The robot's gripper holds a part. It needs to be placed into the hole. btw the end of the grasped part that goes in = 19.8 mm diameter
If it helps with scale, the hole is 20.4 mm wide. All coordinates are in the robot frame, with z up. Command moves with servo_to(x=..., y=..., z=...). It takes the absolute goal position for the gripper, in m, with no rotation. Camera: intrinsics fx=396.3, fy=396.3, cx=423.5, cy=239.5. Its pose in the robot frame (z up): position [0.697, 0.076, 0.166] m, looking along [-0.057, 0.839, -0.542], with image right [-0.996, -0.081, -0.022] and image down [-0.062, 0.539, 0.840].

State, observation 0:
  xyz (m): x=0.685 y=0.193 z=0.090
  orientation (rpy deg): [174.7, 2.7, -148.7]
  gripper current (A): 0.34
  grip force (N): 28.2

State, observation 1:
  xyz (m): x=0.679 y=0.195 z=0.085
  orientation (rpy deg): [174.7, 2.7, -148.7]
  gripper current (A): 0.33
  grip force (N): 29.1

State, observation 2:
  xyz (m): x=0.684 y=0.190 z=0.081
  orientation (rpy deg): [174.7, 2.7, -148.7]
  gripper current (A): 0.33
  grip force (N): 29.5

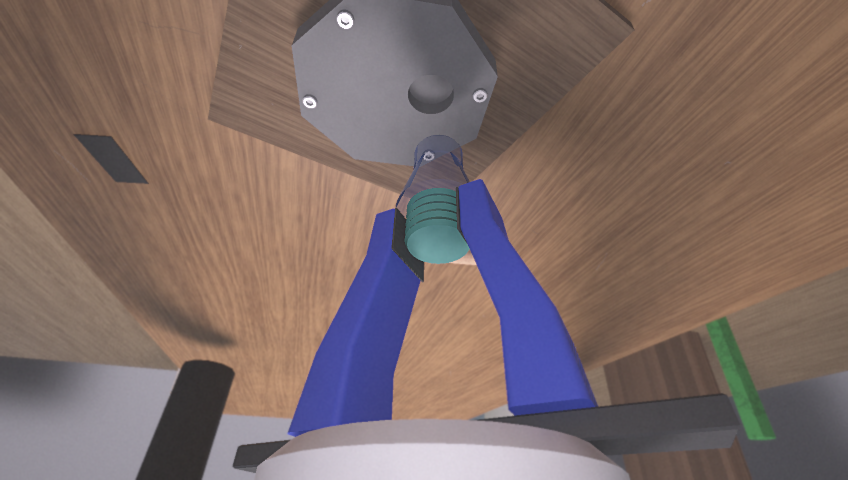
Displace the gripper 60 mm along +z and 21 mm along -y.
servo_to(x=0.684, y=0.169, z=0.141)
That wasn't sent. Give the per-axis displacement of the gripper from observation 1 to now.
x=0.005 y=-0.005 z=-0.004
